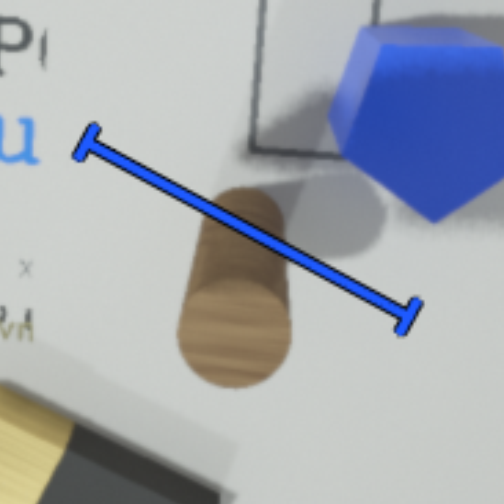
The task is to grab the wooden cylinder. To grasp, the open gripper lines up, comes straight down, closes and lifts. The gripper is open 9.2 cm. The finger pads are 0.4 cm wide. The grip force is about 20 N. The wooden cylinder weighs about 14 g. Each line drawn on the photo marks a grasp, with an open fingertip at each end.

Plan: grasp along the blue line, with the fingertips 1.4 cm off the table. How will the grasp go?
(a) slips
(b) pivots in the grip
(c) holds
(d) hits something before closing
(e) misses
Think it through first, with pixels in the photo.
Open fingertips: (86, 142) and (408, 316)
Way in: clear.
The fingers overlap it by 4.7 cm from their tips.
Width at the pads: 2.1 cm
Once gripped, the pads press on it about 15° from head-on.
Weight: about 14 g
Center of mass: (239, 272), 0.4 cm horizontally from the middle of where it's gripped
The pads can hold that.
Answer: c
